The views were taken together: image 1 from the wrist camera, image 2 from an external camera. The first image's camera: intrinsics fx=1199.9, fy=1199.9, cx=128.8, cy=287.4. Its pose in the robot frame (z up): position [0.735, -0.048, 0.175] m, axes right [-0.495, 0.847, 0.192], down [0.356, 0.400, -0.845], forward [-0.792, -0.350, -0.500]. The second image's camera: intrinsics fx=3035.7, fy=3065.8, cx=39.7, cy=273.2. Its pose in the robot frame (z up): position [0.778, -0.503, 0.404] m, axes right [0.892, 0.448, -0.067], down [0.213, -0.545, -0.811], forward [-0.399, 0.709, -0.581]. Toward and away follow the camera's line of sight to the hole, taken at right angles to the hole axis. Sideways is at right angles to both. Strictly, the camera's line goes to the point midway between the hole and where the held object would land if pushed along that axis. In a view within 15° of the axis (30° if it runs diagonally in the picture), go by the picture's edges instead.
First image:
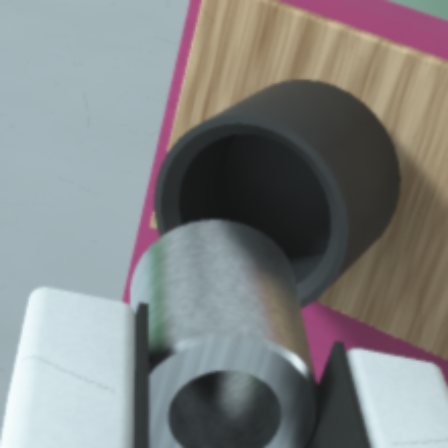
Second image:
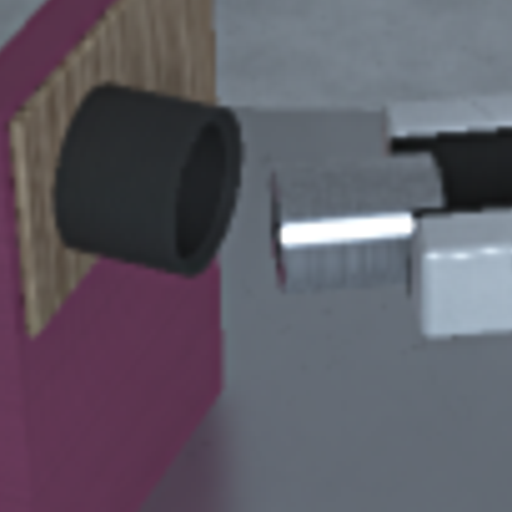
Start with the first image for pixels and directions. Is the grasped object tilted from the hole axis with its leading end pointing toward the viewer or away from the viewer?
Away
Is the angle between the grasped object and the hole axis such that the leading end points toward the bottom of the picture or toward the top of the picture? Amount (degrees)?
Up, 25 deg
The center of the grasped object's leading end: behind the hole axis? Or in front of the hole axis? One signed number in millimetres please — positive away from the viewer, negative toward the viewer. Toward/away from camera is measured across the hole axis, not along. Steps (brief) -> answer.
The first image: leading end at (212, 293), hole at (246, 219)
The second image: leading end at (277, 230), hole at (208, 192)
Let g be the gap along the axis, d the offset away from the first image's camera, and s the offset downward in the first image
s ≈ 5.4 mm
In the first image it looks 9.9 mm out along the axis: 0.52 g + 0.86 d - 0.03 s = 9.9
In the second image it looks 13.5 mm out along the axis: 0.93 g + 0.03 d + 0.35 s = 13.5
Solving: g = 12.3 mm, d = 4.2 mm
Final answer: +4.2
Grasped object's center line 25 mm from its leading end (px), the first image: (223, 399)
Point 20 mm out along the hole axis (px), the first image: (183, 266)
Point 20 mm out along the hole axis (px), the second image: (312, 215)
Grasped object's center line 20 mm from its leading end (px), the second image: (389, 221)
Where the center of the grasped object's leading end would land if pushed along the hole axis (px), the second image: (214, 216)
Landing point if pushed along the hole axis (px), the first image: (249, 263)
